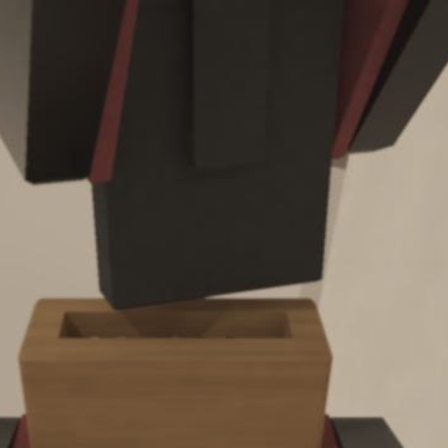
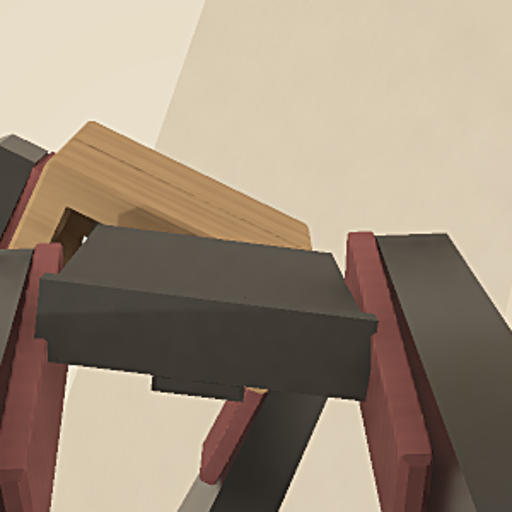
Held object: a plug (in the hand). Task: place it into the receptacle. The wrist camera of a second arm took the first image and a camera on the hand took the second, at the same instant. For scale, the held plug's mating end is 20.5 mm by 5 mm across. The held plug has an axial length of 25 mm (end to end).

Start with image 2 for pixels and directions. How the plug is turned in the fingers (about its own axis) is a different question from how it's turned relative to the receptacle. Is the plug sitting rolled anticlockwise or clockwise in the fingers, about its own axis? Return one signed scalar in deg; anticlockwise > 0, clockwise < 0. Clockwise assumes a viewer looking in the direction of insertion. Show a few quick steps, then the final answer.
Across its leading end, its midline runs from (96, 251) to (327, 280)
Square in the fingers, that would run from (95, 269) to (328, 262)
So it's rolled about 9° clockwise
Answer: -9

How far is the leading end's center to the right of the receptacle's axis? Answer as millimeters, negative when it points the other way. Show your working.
Leading end at (211, 265), receptacle at (159, 281)
Gap along the axis ≈ 1.8 mm
Pushed straight in, it lands at (212, 260)
Its miss has a component of 47.1 px to the right
Scale that way ≈ 11.12 px/mm
Offset = 47.1 / 11.12 = 4.2 mm
Answer: 4.2

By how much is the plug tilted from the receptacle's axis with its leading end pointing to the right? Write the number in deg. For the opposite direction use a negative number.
0

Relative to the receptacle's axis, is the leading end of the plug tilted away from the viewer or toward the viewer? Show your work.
Leading end at (211, 265)
20 mm back along its center line: (206, 320)
If it were straight, that would be at (199, 346)
The difference has a component of 26.2 px toward the viewer
At about 13.42 px/mm, that's 26.2 / 13.42 = 2.0 mm
Its tail end leans asin(2.0 / 20) = 6° that way, so its leading end points away from the viewer
Answer: away

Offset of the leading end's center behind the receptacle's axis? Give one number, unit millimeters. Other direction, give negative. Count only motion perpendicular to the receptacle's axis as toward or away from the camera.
-3.1

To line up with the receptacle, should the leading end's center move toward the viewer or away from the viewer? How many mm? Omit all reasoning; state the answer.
away, 3.1 mm

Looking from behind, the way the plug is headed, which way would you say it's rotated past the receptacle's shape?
Counterclockwise.

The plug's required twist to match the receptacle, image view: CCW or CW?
CW
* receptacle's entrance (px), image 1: (175, 324)
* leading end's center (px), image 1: (211, 287)
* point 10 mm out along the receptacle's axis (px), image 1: (175, 217)
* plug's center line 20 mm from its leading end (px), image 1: (212, 49)
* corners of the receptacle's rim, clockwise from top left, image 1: (64, 311), (286, 311), (292, 338), (57, 338)
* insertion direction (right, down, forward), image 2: [0.05, -0.29, 0.96]
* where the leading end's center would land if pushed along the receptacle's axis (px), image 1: (211, 305)
